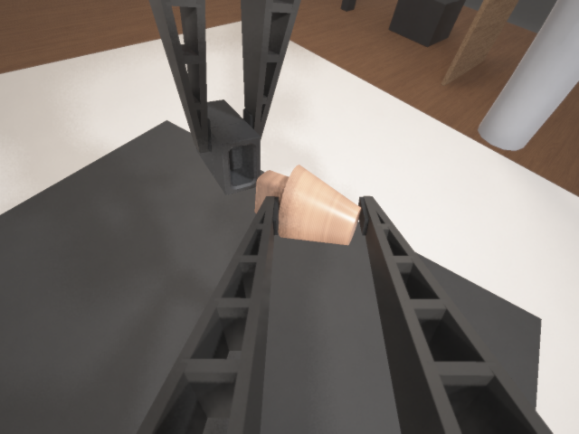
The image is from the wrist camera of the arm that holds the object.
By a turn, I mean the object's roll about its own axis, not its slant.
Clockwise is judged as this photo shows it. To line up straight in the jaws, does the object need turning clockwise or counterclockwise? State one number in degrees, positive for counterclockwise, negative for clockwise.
+18

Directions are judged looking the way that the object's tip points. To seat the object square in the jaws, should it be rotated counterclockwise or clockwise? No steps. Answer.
Counterclockwise

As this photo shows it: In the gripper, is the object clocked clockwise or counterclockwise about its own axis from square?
Clockwise

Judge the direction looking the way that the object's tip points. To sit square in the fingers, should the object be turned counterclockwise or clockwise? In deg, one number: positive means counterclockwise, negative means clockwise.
+18
